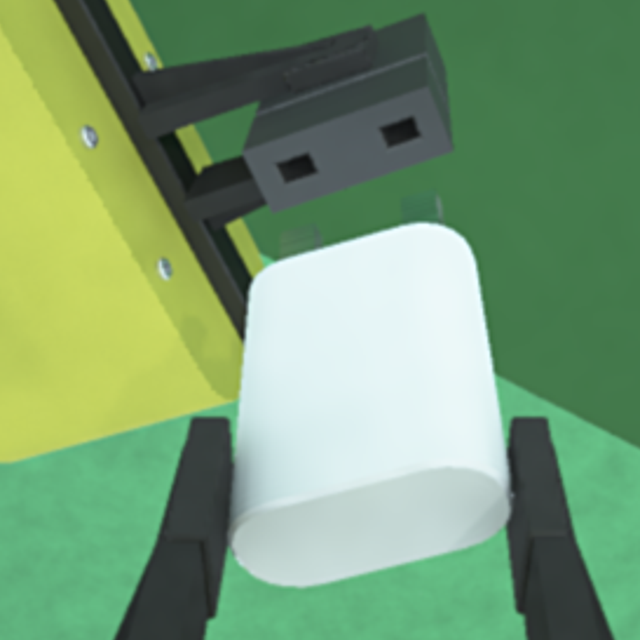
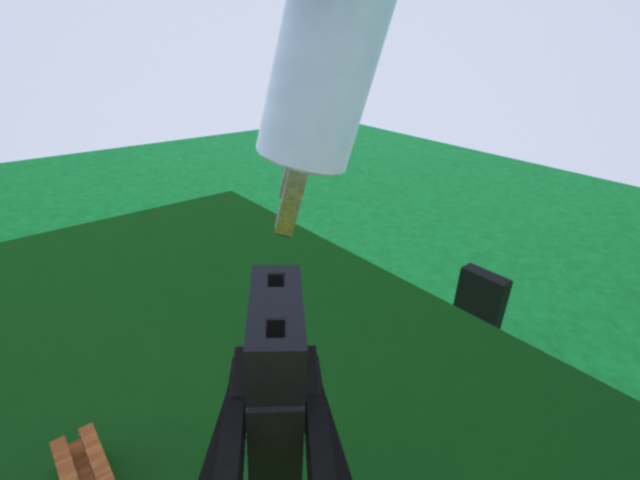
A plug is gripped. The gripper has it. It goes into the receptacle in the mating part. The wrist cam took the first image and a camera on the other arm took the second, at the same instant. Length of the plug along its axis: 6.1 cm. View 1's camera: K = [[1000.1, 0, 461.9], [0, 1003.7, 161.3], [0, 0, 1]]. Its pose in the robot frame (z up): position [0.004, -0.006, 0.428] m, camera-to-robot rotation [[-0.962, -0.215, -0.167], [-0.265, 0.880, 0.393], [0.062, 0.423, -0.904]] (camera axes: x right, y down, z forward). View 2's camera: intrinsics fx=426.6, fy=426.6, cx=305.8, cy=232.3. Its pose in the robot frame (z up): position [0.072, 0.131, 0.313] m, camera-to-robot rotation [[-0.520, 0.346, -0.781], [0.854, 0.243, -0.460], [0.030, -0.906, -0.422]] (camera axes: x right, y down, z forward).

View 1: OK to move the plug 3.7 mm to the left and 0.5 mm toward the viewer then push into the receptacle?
No. Tilt the plug's back end 5° to the left and 11° toward the viewer, pivoting on its tip. Roll it 3° anticlockwise, as seen from its back end. Then make that move, and slide it straight in.

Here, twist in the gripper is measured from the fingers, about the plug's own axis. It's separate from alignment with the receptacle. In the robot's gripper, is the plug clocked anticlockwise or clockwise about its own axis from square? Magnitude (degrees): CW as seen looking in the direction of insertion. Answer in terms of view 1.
20° anticlockwise
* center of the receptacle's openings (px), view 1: (348, 151)
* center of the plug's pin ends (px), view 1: (361, 216)
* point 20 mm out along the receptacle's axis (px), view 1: (342, 198)
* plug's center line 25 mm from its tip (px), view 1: (364, 320)
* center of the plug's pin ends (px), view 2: (284, 211)
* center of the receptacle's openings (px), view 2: (275, 301)
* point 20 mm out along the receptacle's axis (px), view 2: (276, 234)
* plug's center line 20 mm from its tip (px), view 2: (304, 134)
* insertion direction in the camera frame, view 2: [-0.03, 0.90, 0.44]
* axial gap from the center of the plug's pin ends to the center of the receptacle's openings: 25.0 mm
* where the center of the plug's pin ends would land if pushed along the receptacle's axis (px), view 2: (283, 295)
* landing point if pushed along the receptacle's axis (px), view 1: (366, 156)

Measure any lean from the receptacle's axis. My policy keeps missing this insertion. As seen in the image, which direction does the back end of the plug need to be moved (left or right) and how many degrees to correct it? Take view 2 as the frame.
Left, 12 degrees

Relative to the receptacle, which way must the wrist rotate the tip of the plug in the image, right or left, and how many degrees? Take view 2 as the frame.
Right, 12 degrees
